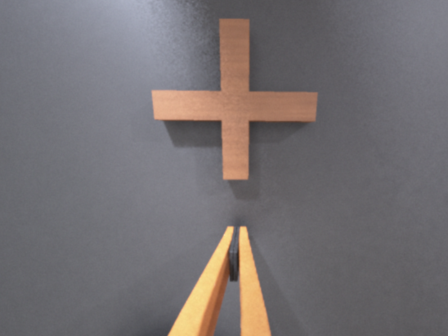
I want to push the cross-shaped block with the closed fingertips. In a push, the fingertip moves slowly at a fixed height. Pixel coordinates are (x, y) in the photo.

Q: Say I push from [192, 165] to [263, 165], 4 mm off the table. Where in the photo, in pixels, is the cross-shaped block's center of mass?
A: [235, 107]

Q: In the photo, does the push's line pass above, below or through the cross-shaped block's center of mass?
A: Below it

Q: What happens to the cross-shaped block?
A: It slides, and turns counterclockwise by about 35° (seen from above).
